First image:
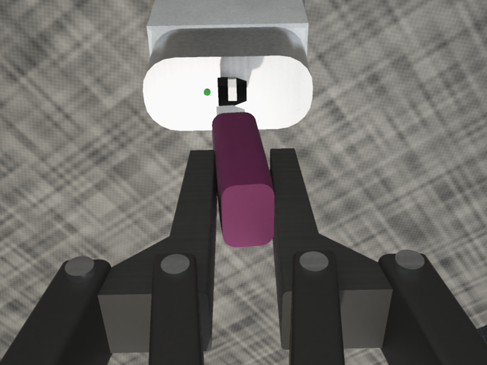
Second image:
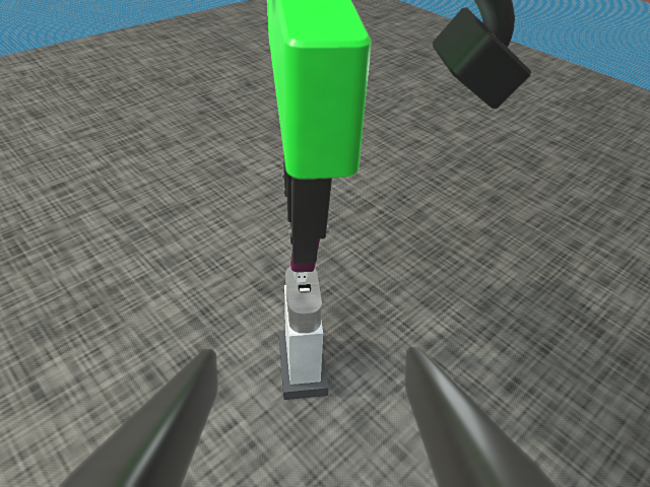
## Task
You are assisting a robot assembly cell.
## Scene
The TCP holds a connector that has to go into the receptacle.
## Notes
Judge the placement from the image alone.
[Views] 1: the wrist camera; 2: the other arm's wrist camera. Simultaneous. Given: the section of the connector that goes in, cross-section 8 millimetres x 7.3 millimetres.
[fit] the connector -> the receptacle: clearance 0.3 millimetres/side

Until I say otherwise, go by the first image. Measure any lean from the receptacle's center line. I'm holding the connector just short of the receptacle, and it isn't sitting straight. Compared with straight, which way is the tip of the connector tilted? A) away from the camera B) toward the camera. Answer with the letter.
A

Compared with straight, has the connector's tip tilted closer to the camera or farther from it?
Farther from the camera.

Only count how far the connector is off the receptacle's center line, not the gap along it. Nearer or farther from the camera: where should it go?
nearer

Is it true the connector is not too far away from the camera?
No

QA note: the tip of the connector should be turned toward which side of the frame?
Right

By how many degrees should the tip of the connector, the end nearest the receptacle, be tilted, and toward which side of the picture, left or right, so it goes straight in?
4° to the right
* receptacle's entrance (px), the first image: [232, 91]
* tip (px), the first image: [230, 119]
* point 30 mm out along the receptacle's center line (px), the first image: [231, 152]
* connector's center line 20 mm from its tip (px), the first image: [237, 155]
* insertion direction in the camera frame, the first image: [-0.01, -0.59, 0.81]
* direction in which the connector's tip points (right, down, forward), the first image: [-0.09, -0.51, 0.86]
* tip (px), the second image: [300, 278]
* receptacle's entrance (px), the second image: [304, 288]
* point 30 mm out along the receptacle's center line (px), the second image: [305, 256]
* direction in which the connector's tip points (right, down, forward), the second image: [-0.15, 0.68, 0.72]
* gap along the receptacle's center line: 10.0 mm
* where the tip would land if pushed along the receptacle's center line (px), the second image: [300, 288]
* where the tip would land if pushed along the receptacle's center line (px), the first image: [230, 101]

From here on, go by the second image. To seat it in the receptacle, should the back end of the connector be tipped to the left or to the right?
left

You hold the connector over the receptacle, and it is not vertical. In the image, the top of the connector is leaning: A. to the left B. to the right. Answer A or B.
B
